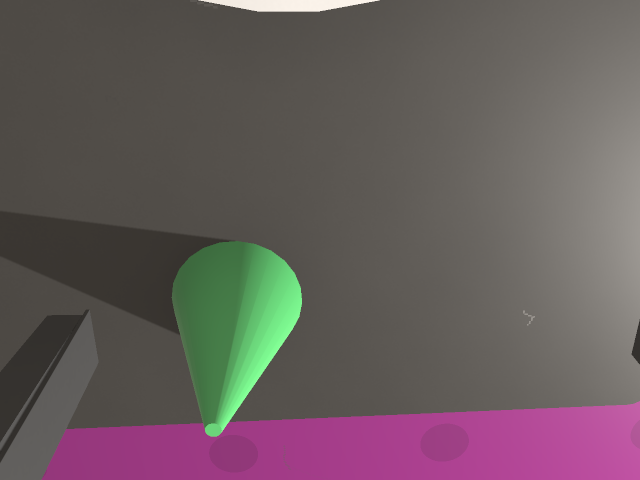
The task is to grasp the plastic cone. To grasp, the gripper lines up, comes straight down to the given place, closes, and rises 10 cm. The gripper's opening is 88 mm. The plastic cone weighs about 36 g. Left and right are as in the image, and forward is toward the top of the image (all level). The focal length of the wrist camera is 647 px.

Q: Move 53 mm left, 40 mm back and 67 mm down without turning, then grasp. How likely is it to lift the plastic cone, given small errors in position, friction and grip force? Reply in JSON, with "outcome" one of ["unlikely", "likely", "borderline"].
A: {"outcome": "unlikely"}
